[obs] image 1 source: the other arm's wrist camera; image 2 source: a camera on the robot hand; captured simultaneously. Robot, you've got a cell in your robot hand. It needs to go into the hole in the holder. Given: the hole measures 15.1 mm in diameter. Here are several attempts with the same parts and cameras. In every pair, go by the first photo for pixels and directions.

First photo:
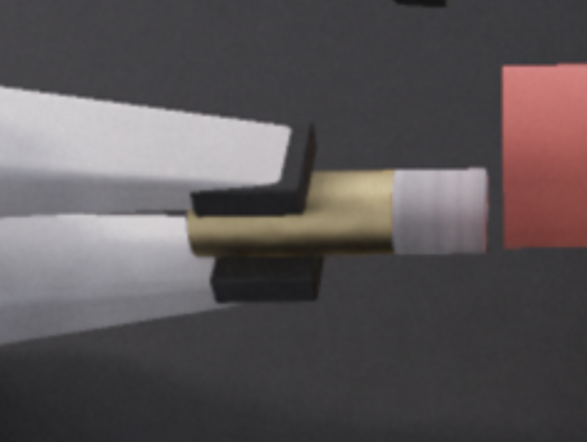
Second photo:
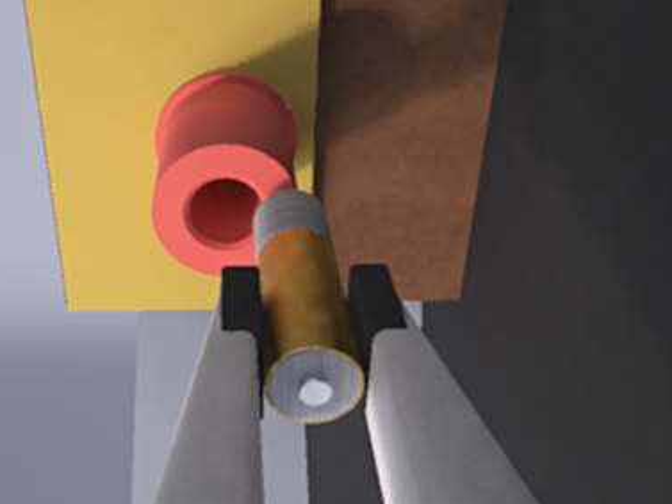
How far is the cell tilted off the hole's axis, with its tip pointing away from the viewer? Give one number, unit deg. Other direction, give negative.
0

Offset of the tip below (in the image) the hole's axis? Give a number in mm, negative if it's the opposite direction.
9.1
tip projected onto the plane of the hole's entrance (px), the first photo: (504, 210)

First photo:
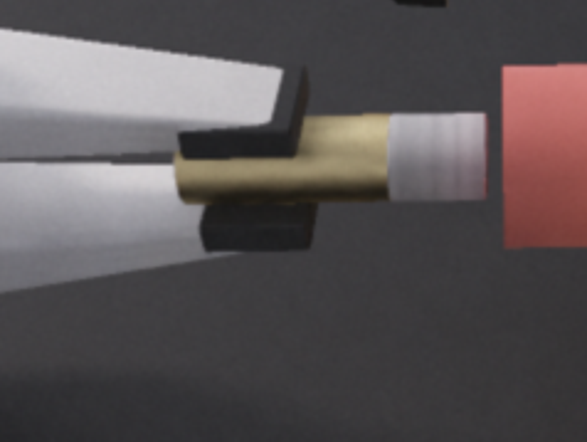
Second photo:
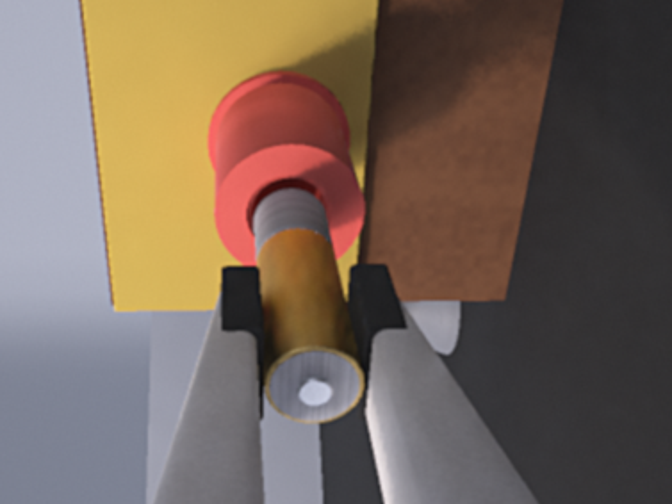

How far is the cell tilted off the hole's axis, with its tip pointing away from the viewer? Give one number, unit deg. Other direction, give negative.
0

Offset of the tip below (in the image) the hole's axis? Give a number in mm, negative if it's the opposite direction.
0.0
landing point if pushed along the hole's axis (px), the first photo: (503, 156)

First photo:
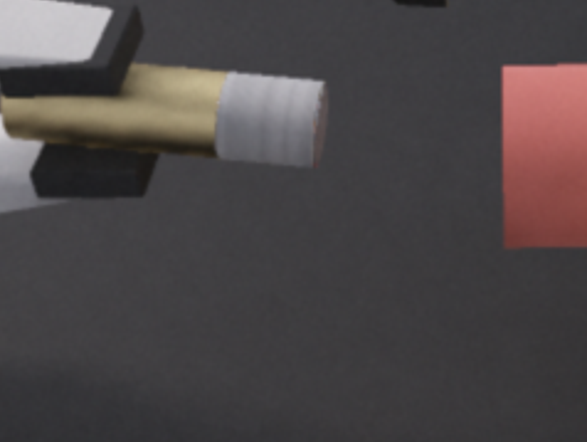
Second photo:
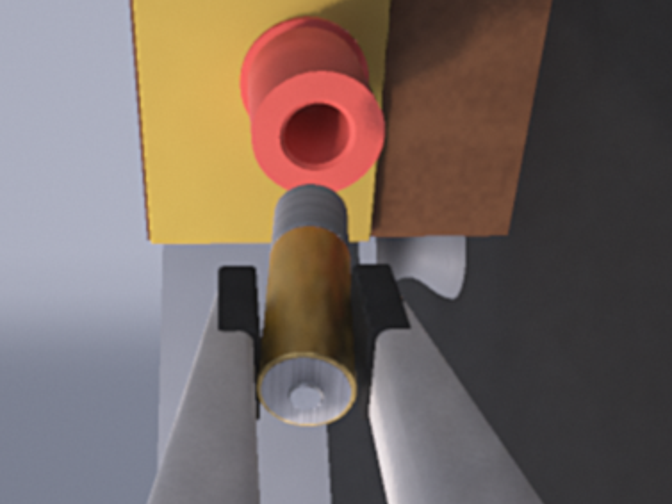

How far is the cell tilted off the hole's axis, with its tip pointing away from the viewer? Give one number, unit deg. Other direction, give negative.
2

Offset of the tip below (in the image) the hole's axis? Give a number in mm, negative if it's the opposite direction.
-5.7
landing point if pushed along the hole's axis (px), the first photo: (503, 122)

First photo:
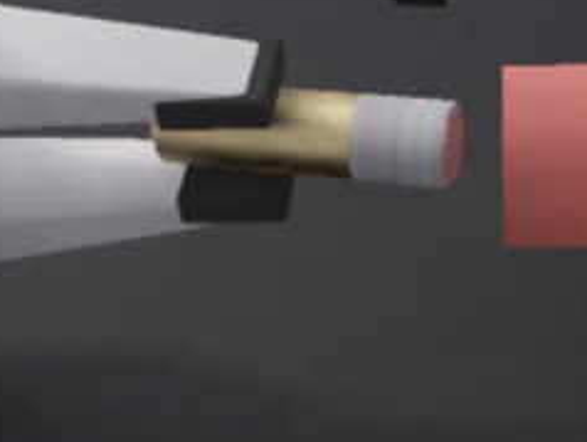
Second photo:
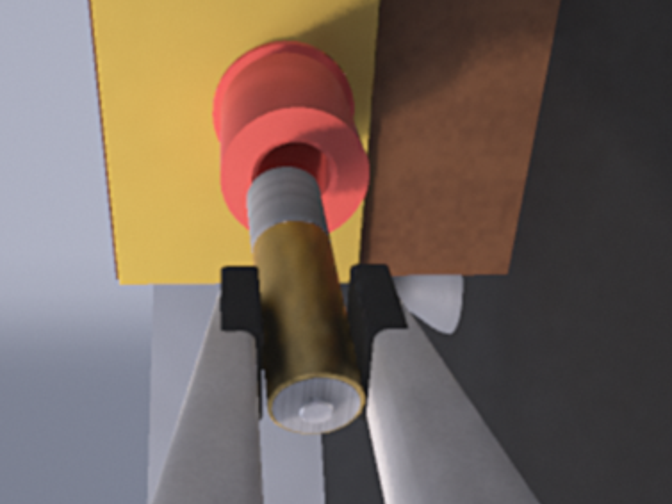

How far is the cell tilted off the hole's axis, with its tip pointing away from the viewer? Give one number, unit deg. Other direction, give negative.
-10

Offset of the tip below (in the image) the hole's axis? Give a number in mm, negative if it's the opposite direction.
-2.0
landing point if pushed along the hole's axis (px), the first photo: (503, 144)
